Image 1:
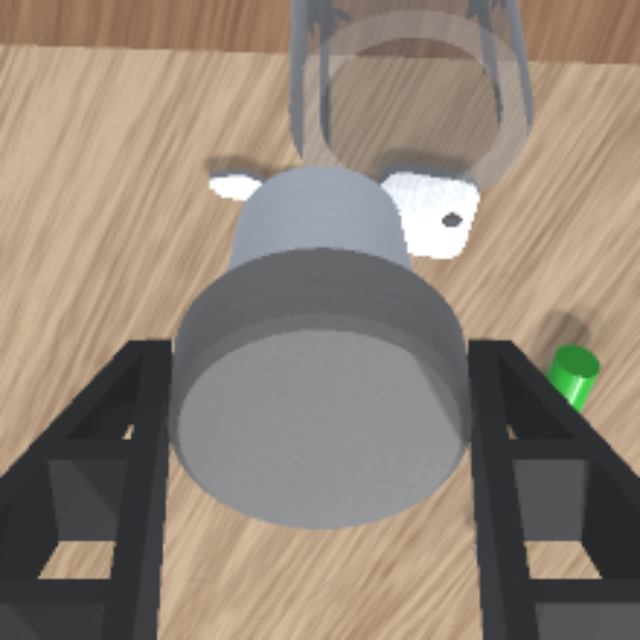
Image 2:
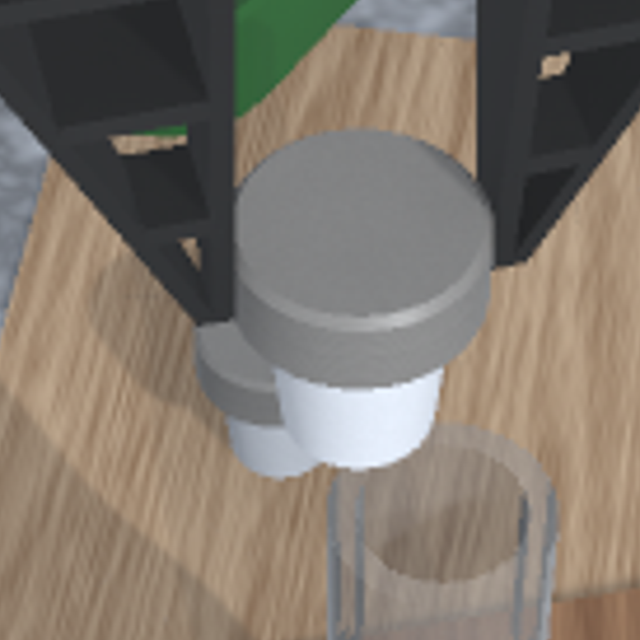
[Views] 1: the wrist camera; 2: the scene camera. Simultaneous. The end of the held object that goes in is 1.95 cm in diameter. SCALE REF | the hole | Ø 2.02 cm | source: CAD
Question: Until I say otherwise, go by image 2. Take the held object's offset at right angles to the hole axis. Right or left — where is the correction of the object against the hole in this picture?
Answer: Right
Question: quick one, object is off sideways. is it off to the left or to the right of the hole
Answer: to the left
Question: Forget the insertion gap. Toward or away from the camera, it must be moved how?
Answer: Away from the camera
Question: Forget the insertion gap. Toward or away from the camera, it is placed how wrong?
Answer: Too much toward the camera
